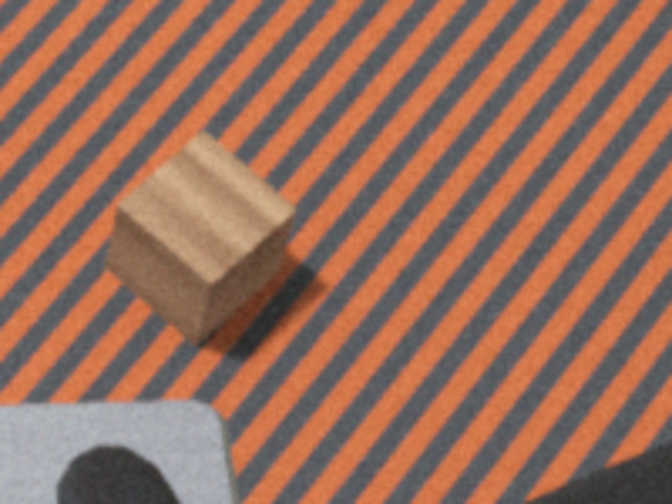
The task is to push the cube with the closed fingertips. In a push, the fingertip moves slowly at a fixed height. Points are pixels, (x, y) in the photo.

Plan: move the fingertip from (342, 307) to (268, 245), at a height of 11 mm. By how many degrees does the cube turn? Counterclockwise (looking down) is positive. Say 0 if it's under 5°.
22
